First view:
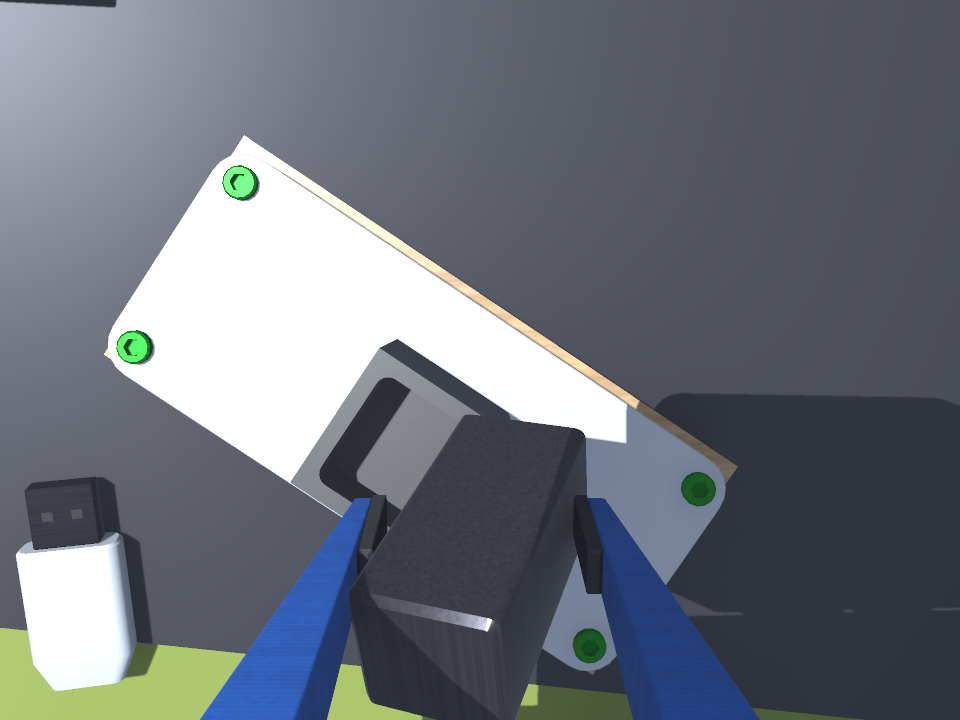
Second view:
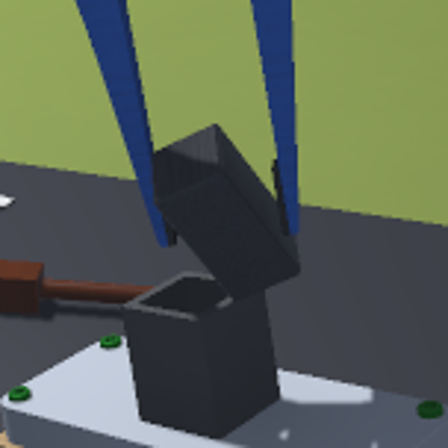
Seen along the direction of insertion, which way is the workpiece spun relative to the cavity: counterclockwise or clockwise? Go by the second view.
It's spun counterclockwise.
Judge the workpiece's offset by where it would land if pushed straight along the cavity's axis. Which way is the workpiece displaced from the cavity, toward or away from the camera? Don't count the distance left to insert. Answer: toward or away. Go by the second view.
toward
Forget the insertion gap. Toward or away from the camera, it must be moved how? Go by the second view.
Away from the camera
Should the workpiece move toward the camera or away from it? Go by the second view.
away
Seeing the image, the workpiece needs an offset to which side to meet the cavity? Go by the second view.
The left
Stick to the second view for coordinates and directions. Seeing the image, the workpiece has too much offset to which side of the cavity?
The right
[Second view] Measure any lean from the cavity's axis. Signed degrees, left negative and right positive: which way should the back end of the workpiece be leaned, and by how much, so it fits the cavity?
+23°
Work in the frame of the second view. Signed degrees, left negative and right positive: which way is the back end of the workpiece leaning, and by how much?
-23°
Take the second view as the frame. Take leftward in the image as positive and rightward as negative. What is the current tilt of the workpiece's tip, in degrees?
-23°
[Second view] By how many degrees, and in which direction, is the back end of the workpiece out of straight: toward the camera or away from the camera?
25°, toward the camera
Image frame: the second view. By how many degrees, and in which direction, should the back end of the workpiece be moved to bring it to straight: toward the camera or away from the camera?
25°, away from the camera
